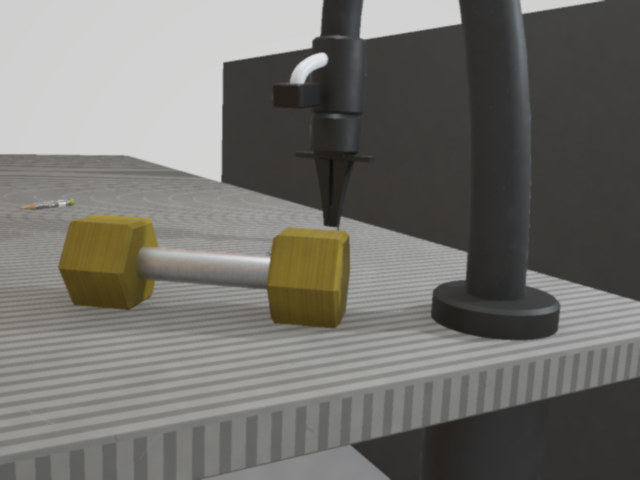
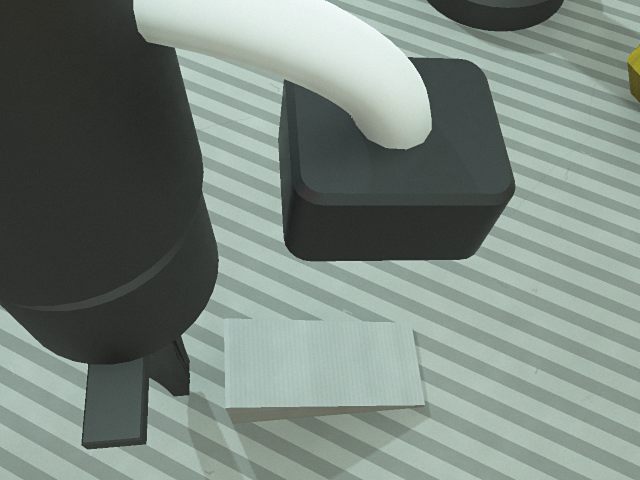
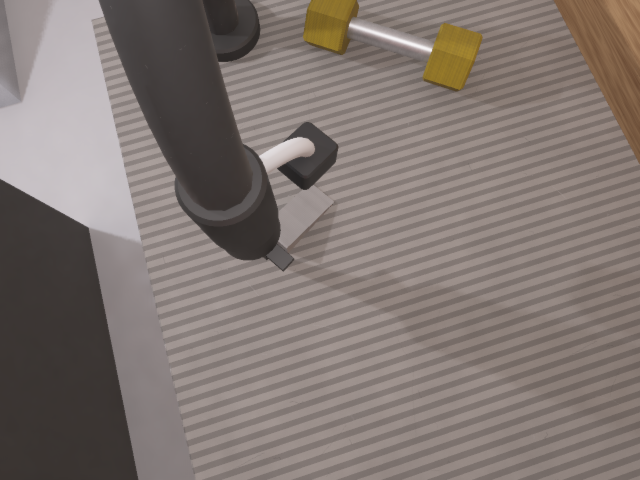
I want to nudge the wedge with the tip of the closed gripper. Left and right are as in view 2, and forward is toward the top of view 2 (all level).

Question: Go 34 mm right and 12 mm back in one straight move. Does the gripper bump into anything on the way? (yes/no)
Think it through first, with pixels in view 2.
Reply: Path of the gripper's tip: (182, 379) to (264, 409)
Height above the table: 7 mm to 7 mm
After 17 mm, a finger hits the wedge at (224, 365).
Answer: yes
